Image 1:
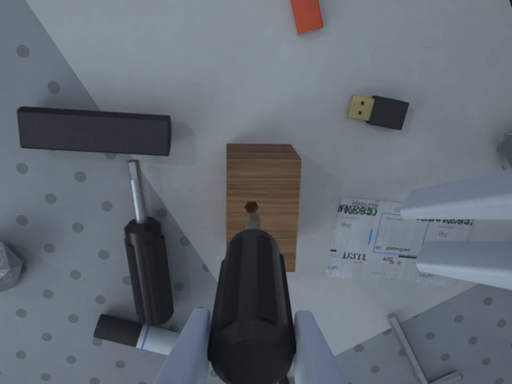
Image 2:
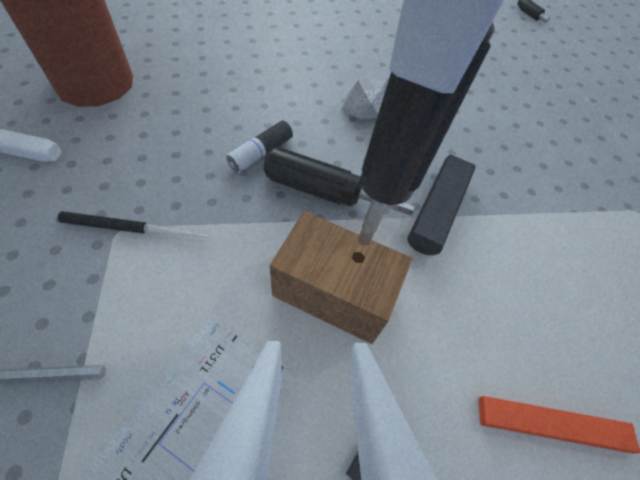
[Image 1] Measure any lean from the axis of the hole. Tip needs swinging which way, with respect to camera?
Toward the camera.
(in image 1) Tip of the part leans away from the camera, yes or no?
Yes
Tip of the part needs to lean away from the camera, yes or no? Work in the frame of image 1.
No
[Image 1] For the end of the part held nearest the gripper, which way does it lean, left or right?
left
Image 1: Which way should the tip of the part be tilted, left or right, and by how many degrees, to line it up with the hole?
Left, 3 degrees
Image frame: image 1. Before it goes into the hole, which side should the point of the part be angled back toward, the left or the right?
It should be angled back toward the left.
